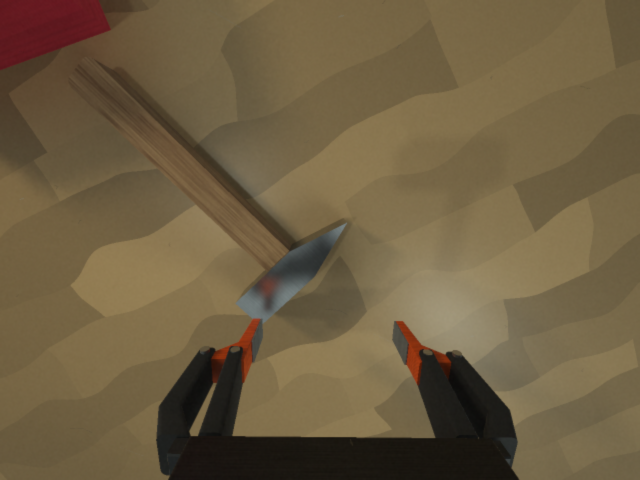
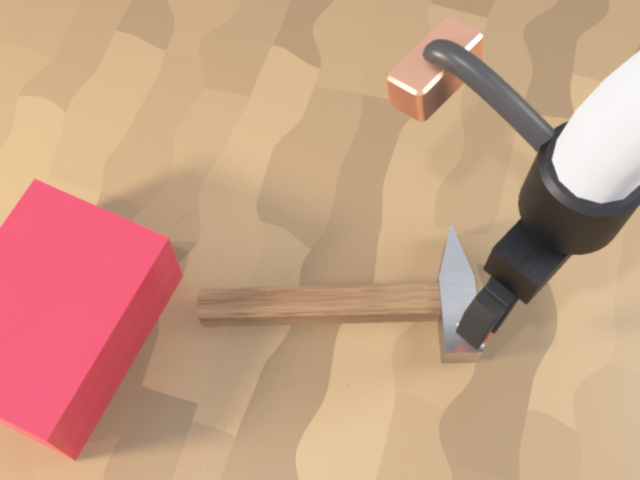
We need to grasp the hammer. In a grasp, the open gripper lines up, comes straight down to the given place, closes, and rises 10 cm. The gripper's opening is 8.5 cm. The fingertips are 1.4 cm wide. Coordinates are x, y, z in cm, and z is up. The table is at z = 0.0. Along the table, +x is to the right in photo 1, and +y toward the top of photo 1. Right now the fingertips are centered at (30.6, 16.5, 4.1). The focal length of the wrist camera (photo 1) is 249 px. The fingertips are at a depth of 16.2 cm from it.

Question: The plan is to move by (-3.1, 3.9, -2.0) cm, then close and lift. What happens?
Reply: It's held firmly, and lifts cleanly.

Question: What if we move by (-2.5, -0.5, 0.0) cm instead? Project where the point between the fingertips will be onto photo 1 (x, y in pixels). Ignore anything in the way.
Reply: (290, 336)

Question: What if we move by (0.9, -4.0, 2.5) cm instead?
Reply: (345, 415)
